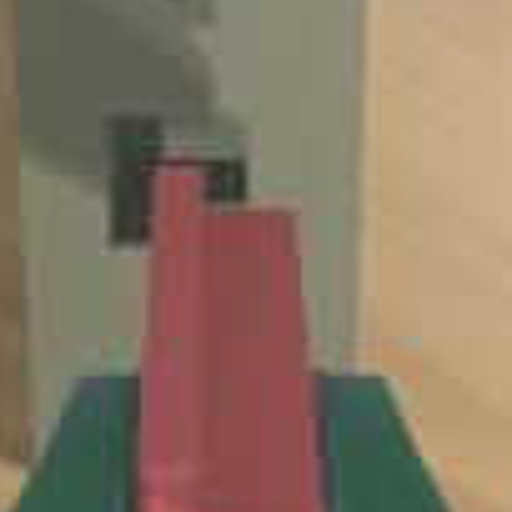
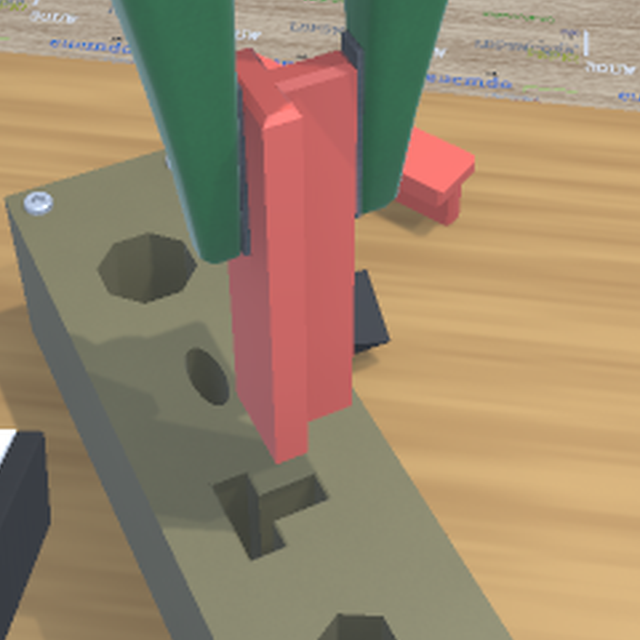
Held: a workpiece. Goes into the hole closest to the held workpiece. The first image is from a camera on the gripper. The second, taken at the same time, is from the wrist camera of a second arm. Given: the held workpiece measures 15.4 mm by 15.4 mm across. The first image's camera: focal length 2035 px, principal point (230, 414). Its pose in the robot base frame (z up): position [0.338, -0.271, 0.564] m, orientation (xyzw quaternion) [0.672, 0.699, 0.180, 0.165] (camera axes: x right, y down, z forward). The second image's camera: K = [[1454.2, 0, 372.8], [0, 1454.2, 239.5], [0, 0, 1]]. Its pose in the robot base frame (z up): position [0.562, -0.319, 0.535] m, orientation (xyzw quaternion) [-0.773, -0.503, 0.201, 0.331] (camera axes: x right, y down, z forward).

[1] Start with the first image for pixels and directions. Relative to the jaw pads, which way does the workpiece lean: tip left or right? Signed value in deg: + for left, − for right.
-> +1
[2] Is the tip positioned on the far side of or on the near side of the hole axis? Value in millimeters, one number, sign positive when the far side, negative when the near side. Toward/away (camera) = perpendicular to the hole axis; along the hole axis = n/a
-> -2.0
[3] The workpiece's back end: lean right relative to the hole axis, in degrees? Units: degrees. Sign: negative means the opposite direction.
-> 0
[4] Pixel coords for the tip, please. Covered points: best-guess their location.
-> (225, 225)
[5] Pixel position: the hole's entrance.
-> (177, 183)
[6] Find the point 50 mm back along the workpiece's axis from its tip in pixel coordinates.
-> (229, 441)
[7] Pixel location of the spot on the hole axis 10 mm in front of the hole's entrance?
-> (176, 215)
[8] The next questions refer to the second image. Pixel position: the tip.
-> (301, 415)
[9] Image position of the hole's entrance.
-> (276, 502)
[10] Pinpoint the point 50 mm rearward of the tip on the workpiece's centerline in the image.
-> (296, 180)
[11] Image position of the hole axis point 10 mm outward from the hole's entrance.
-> (275, 466)
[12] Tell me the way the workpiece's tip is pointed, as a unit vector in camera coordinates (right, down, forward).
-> [-0.02, 0.71, 0.70]
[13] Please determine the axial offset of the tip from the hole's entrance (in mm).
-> 17.6 mm
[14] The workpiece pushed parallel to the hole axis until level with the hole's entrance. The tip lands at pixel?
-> (302, 482)
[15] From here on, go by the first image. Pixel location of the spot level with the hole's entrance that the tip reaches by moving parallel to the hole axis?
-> (224, 168)
